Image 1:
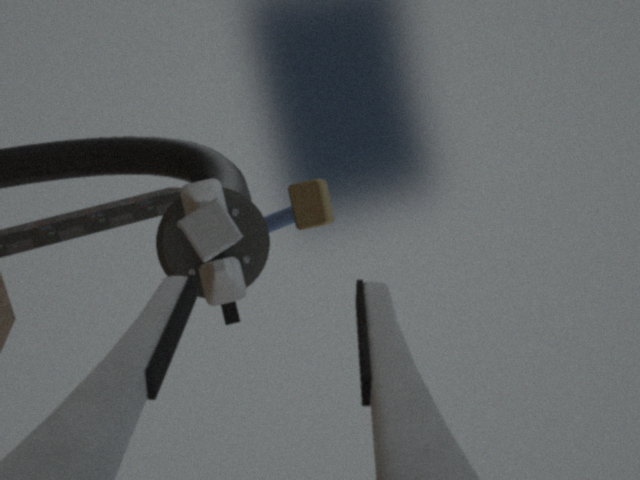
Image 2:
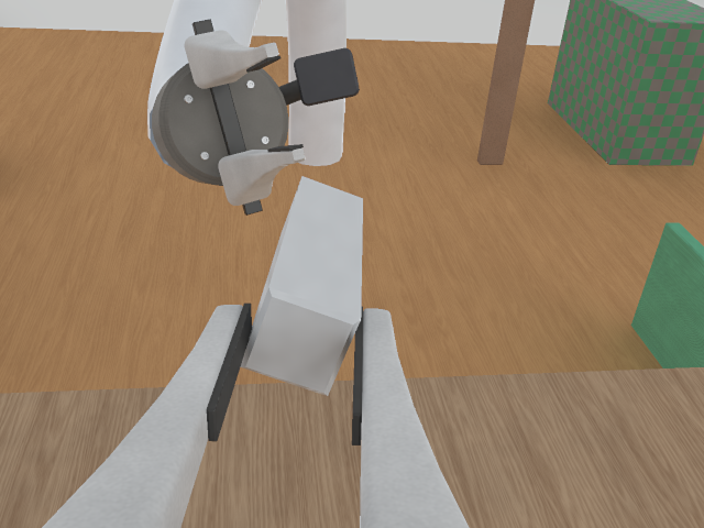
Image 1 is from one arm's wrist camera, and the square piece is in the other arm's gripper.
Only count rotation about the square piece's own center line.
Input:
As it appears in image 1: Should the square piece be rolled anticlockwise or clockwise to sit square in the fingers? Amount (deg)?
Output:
Clockwise, 19.6 degrees
